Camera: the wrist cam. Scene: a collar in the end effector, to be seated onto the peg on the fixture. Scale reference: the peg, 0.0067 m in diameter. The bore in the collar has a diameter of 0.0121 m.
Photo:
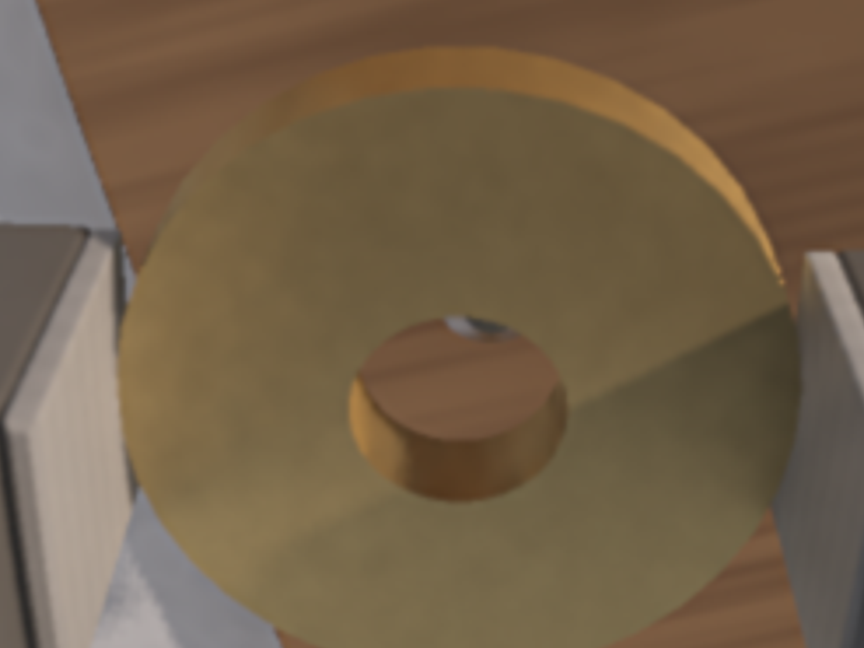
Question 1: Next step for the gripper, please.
Shift the collar 1.9 mm to the right. Then push it straight on.

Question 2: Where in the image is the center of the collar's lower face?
(459,354)

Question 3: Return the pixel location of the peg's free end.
(491,308)

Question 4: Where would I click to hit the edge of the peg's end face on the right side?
(520,308)

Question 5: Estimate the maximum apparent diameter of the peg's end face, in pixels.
58

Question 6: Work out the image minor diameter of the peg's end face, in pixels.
51

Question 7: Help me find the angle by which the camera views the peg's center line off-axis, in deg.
28

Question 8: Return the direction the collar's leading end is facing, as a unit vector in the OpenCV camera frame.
[0.00, -0.45, 0.90]

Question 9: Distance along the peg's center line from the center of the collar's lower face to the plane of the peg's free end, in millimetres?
4.0 mm
